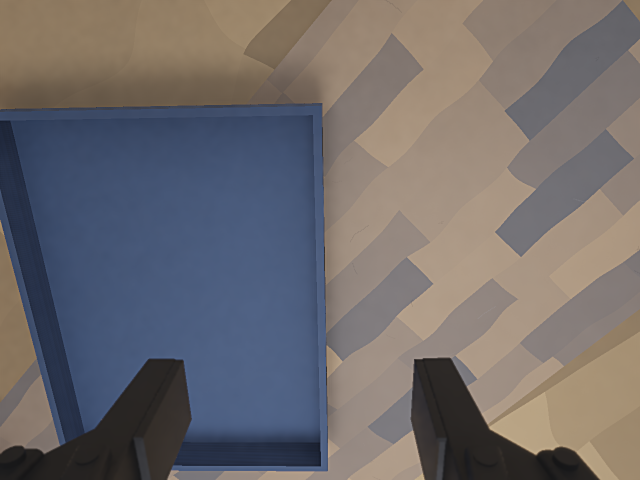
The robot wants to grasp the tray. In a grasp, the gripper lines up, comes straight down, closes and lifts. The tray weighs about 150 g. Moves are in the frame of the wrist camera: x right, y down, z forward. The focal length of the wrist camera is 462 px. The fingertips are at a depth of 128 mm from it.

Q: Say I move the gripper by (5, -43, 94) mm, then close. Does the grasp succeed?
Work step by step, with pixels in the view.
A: Open fingertips: (253, 237) and (382, 236)
Their height above the table: 31 mm
Way in: clear.
Between the pads: nothing. They close 9 mm short of it.
Answer: No

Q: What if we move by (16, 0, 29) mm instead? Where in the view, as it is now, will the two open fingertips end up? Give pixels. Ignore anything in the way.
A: (259, 362) and (442, 361)

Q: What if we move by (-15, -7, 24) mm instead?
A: (164, 346) and (352, 345)

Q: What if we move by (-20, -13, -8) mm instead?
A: (102, 350) and (338, 349)
